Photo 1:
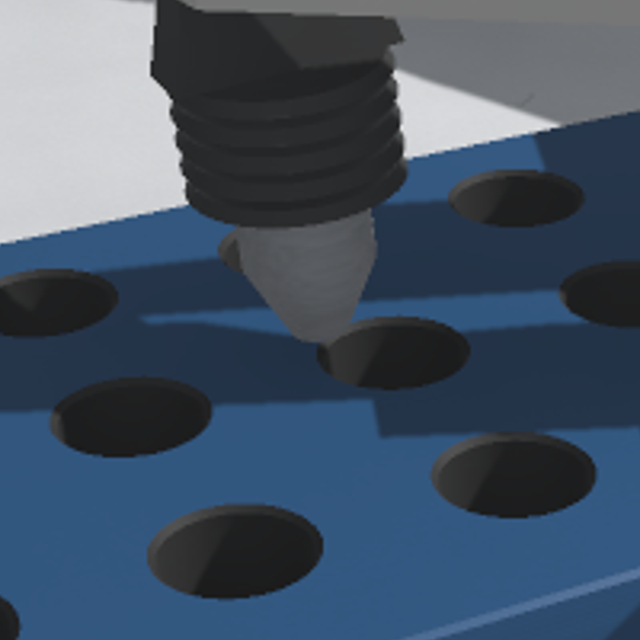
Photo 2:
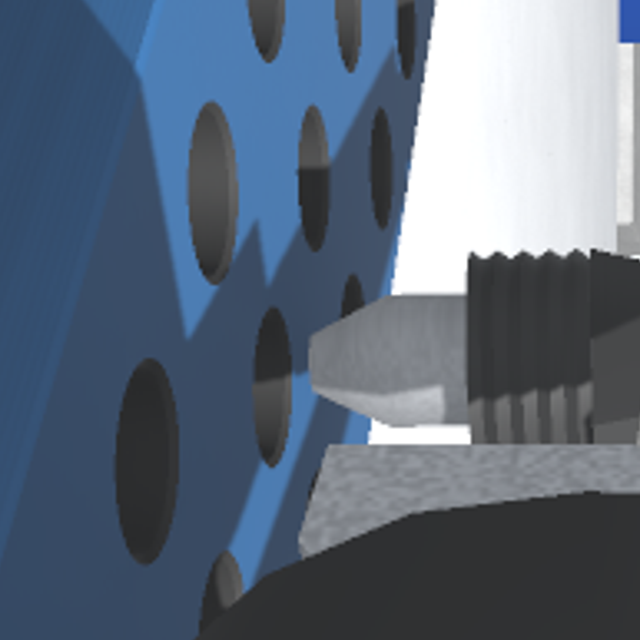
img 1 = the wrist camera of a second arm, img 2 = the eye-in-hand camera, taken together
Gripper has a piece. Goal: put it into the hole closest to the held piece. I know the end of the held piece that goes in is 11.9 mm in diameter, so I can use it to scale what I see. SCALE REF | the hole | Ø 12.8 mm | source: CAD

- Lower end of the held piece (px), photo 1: [320, 327]
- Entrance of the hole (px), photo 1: [393, 351]
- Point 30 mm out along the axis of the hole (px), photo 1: [374, 22]
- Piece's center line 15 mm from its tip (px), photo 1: [295, 170]
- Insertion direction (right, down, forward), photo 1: [-0.02, 0.77, 0.64]
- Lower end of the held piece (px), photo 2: [313, 363]
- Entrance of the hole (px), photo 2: [273, 387]
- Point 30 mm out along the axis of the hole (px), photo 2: [623, 388]
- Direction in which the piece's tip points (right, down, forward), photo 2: [-1.00, 0.03, -0.05]
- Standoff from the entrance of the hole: 2 mm
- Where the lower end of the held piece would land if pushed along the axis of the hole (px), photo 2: [290, 363]
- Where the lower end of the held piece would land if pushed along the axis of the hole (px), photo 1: [321, 348]

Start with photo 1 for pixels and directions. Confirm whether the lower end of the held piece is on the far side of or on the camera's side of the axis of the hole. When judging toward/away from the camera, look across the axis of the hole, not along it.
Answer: Far side

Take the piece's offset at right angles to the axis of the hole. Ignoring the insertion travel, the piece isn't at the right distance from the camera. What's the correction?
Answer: Bring it closer to the camera.

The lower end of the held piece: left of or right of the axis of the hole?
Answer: Left

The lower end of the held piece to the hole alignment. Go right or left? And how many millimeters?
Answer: 6 mm right

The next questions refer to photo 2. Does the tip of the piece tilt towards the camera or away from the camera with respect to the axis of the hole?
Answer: Towards

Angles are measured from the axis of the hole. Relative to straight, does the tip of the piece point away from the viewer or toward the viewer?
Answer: toward

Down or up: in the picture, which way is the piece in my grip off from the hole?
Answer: up
